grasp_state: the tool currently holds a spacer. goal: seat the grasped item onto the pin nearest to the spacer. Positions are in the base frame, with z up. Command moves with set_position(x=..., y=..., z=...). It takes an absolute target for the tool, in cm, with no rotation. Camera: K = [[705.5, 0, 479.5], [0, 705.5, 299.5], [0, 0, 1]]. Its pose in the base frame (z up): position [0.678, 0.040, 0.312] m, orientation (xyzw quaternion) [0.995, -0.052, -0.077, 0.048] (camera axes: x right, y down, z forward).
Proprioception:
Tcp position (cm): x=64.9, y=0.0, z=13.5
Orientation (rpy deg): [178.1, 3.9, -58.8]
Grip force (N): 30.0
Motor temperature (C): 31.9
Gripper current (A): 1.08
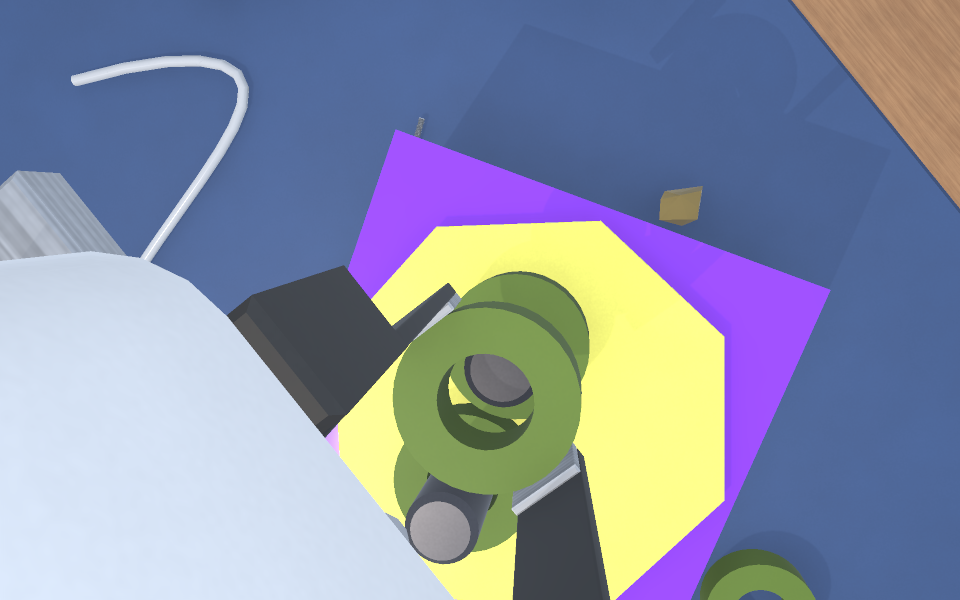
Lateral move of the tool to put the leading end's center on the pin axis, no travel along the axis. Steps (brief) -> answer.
Now at x=64.9, y=0.0, z=13.5
Move by x=0.3, y=0.4, z=0.0
x: 64.9 + 0.3 = 65.2
y: 0.0 + 0.4 = 0.4
z: 13.5 + 0.0 = 13.5
Answer: set_position(x=65.2, y=0.4, z=13.5)

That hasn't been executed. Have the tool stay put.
set_position(x=64.9, y=0.0, z=13.5)
